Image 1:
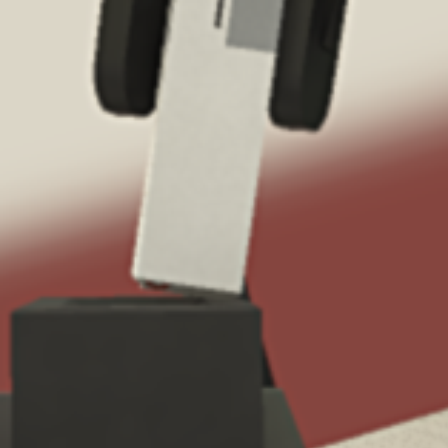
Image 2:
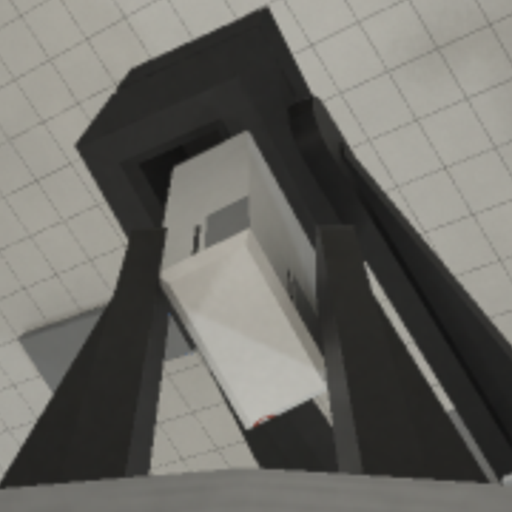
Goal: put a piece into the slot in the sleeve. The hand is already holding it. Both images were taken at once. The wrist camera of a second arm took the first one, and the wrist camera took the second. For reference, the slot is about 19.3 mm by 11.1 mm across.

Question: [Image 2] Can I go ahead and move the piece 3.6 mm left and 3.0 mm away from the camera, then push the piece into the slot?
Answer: No. Swing the piece's back end 6.2° left and 6.6° away from the camera, pivoting on its tip. Then make that move, and push it straight in.

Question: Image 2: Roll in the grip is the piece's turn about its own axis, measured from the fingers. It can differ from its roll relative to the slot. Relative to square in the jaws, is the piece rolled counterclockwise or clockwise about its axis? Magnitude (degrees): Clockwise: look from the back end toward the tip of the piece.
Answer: counterclockwise, 27.6°
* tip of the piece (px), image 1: (181, 292)
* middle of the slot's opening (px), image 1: (135, 300)
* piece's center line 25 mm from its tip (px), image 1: (216, 45)
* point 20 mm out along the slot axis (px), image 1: (132, 102)
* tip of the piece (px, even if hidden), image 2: (246, 210)
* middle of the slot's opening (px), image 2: (212, 218)
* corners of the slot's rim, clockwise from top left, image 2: (135, 168), (216, 133), (288, 268), (208, 300)
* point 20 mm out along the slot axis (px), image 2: (182, 298)
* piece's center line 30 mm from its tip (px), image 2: (247, 319)
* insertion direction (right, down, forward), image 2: [0.12, -0.33, 0.94]
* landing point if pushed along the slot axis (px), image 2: (247, 207)
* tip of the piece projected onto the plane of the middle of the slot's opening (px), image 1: (181, 300)

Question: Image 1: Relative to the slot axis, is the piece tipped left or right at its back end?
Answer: right

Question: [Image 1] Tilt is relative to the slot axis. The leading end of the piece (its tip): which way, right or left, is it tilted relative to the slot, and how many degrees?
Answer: Left, 9.0°
